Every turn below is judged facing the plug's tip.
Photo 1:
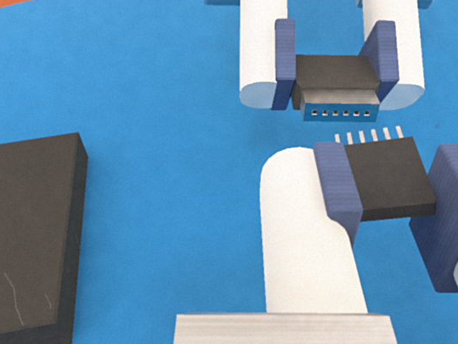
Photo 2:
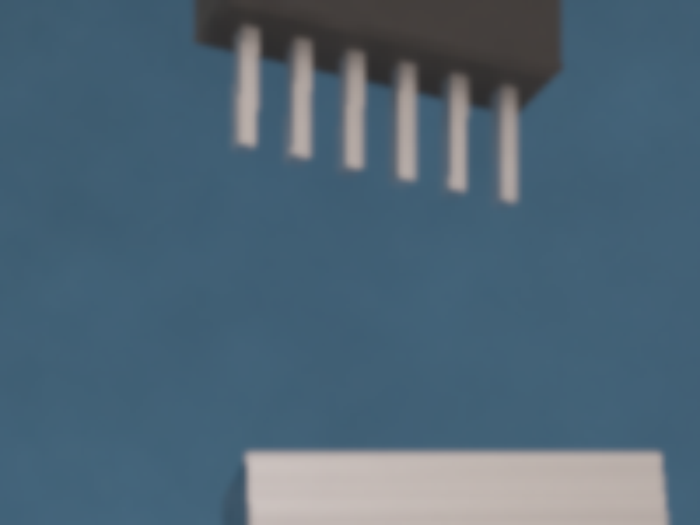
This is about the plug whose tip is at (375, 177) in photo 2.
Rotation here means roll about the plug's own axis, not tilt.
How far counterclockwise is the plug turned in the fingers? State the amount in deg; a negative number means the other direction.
-13
